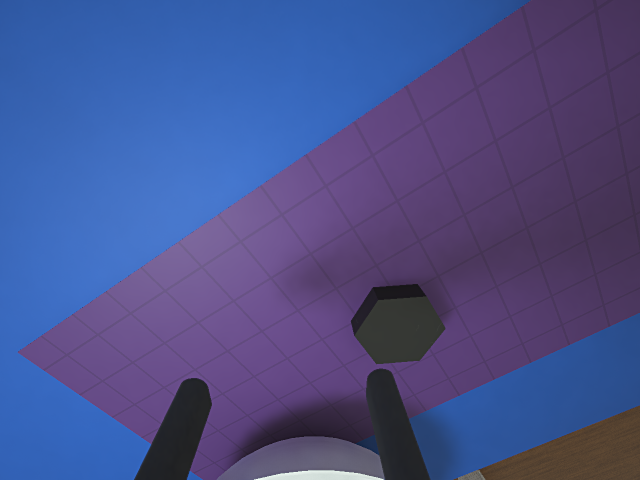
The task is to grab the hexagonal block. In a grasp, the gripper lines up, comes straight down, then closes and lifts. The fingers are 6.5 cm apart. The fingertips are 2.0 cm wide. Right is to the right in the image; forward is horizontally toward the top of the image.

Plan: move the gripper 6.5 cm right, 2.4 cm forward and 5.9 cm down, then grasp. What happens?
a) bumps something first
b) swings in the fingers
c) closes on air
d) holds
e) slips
c

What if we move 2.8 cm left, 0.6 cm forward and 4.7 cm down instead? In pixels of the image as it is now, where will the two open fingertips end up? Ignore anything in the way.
[185, 313] and [300, 308]

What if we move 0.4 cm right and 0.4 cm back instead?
[221, 398] and [373, 390]

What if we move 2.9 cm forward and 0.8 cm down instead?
[206, 324] and [366, 318]
